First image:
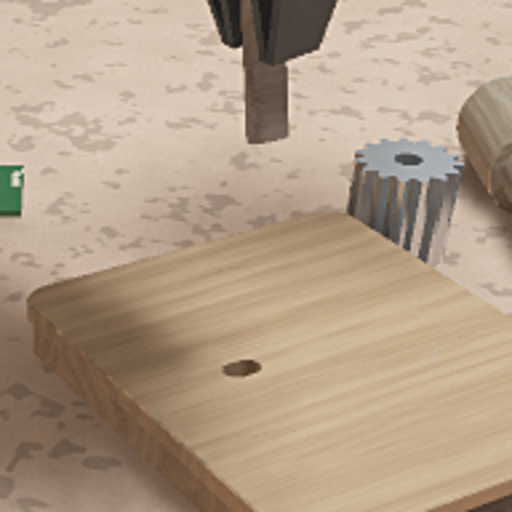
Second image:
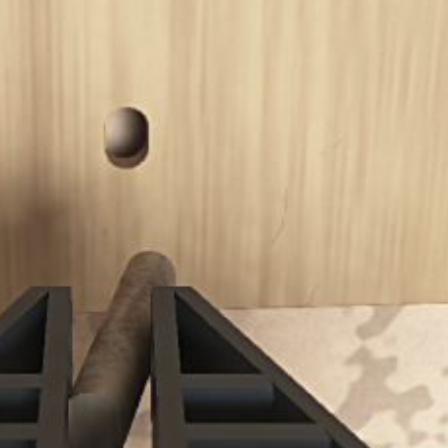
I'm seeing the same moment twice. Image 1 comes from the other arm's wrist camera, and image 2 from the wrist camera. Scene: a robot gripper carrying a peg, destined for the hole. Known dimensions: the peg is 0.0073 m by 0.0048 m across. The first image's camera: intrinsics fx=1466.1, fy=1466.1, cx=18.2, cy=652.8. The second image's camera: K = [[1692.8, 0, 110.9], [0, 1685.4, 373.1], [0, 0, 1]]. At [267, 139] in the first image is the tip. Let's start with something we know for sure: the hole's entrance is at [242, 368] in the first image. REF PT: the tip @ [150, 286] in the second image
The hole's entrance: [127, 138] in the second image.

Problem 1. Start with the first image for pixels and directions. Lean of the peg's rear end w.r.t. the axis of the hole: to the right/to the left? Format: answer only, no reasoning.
Left
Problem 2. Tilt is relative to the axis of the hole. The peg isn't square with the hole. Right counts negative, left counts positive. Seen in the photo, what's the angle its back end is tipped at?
8°
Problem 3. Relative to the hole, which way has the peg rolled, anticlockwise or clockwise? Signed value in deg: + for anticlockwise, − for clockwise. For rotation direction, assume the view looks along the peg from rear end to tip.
0
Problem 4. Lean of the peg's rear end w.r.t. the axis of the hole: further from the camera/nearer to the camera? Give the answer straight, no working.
Further
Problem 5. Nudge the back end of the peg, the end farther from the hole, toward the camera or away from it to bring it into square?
Toward the camera
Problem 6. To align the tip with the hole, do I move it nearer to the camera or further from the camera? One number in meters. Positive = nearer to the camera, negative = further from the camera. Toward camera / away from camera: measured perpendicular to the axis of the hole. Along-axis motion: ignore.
0.001
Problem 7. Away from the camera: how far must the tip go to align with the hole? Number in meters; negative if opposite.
-0.001
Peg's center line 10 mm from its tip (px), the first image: [265, 74]
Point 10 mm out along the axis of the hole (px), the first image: [247, 319]
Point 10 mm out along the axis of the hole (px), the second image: [133, 169]
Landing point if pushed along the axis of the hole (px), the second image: [119, 134]
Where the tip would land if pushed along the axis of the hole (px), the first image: [241, 365]
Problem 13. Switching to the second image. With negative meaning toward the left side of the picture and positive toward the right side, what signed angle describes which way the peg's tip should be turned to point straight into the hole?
-14°
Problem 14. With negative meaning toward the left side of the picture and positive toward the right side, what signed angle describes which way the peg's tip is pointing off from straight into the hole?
+14°
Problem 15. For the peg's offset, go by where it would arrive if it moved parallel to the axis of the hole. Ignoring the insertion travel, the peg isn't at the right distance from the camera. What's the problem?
It's too close to the camera.
